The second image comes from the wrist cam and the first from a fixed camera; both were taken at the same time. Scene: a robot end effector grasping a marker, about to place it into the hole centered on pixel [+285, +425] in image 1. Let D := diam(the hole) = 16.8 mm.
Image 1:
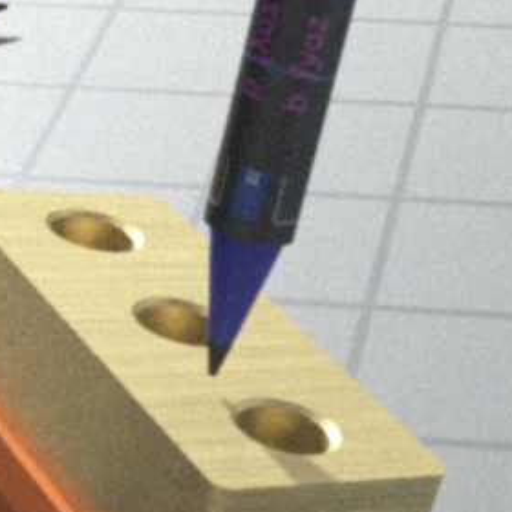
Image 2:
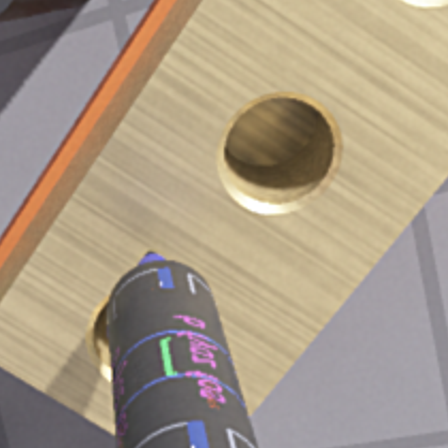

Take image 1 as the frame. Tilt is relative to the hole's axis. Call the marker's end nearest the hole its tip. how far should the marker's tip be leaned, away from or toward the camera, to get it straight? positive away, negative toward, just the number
+3°

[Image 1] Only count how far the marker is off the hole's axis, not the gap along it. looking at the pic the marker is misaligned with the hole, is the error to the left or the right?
to the left

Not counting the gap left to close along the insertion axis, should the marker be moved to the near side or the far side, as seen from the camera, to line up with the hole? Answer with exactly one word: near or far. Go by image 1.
near

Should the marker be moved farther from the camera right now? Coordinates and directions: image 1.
No
